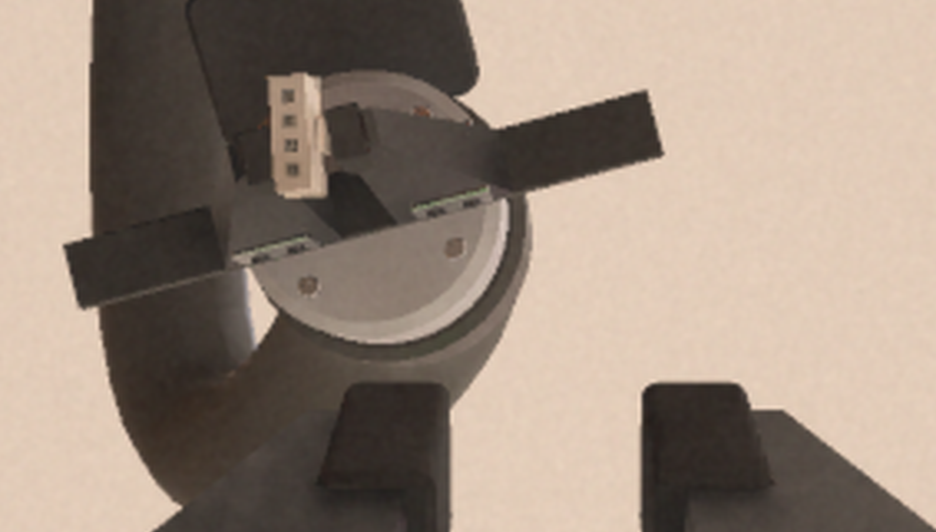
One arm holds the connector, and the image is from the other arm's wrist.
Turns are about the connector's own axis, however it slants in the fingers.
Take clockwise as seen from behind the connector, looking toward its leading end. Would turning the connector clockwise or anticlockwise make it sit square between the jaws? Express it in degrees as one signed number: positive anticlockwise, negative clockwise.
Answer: -12
